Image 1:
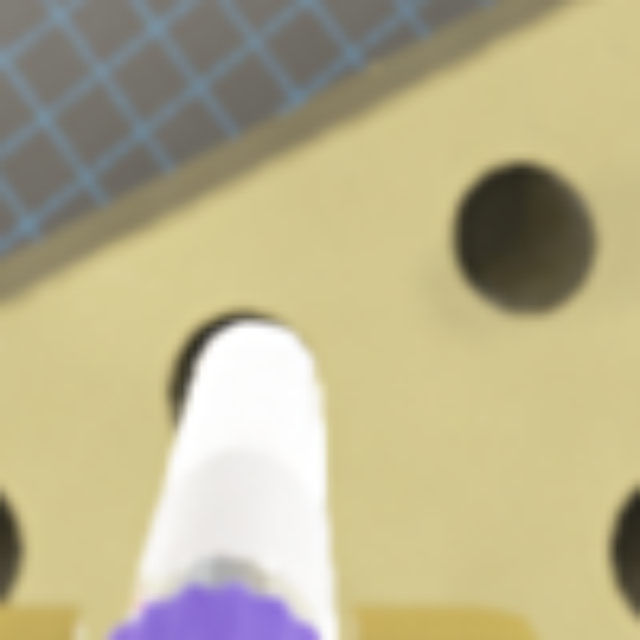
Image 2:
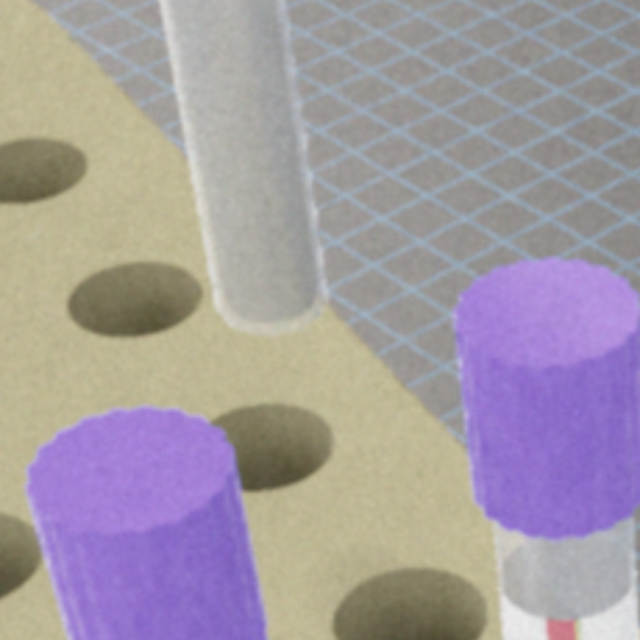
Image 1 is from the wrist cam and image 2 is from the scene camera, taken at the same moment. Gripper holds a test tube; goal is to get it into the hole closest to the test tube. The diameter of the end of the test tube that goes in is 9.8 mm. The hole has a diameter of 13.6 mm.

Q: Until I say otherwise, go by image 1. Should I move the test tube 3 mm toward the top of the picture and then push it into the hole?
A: No. That move goes the wrong way. Tilt the test tube's back end 2.5 degrees to the right, pivoting on its tip. Shift the test tube 3 mm toward the bottom of the picture. Then push it straight in.

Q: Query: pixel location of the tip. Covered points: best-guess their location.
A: (256, 388)

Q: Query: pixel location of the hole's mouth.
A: (242, 391)

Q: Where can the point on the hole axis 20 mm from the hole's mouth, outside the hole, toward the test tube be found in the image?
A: (246, 444)

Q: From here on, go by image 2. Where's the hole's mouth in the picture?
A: (262, 446)

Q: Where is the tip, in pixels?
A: (273, 308)

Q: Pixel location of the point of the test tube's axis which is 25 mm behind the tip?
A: (230, 45)

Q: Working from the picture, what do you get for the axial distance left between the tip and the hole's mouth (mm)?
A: 16 mm

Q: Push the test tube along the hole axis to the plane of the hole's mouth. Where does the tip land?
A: (298, 450)

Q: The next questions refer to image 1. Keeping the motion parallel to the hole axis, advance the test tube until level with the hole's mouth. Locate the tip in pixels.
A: (252, 351)

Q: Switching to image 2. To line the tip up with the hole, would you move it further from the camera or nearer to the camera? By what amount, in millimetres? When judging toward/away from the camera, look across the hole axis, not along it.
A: Further, 1 mm
